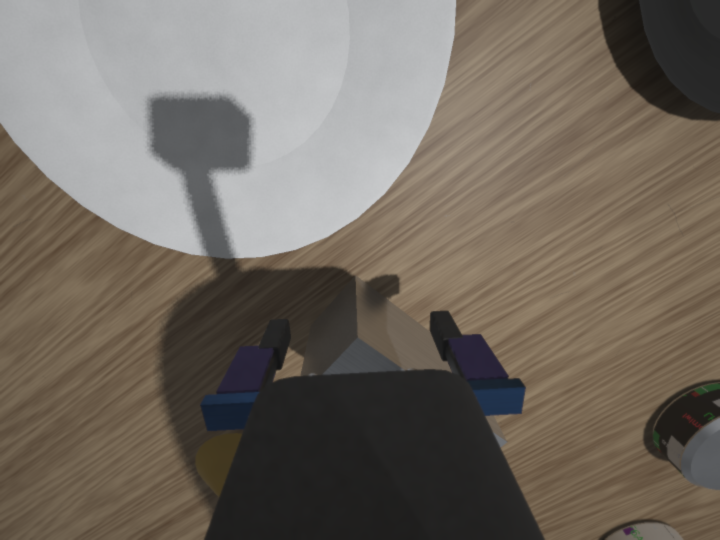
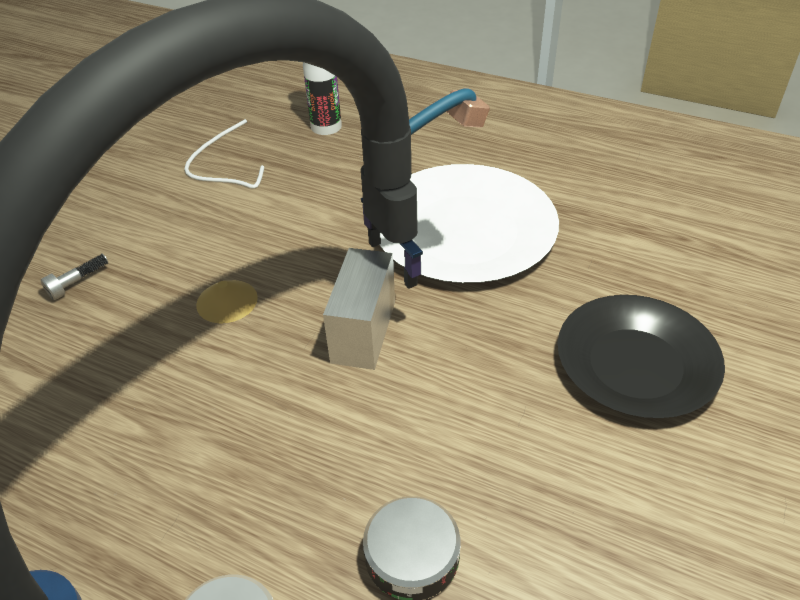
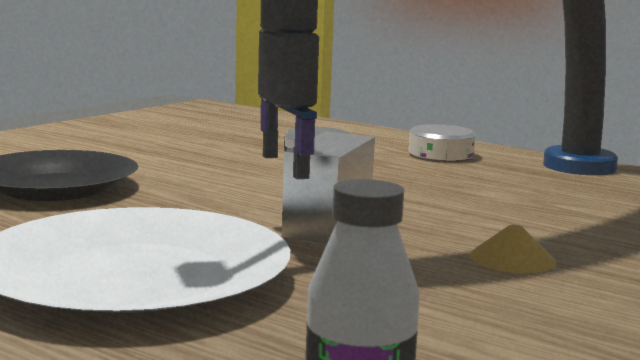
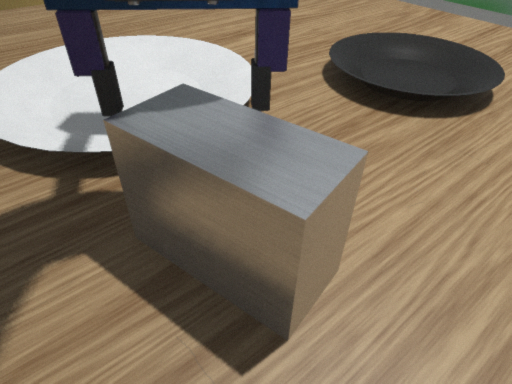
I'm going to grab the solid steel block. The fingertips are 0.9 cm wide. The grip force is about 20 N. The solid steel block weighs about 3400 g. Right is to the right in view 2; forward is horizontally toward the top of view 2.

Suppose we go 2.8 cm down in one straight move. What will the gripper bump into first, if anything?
Nothing
